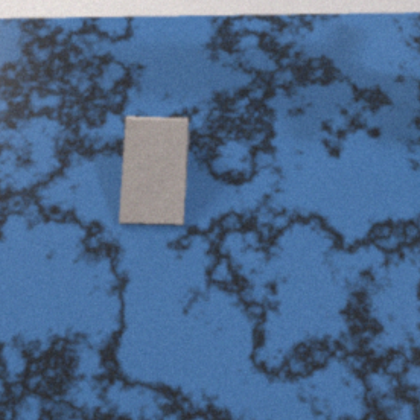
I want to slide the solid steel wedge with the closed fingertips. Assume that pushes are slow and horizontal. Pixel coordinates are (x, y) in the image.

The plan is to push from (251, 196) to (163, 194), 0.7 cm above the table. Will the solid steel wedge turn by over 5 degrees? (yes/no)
yes

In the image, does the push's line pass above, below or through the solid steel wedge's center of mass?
Below it
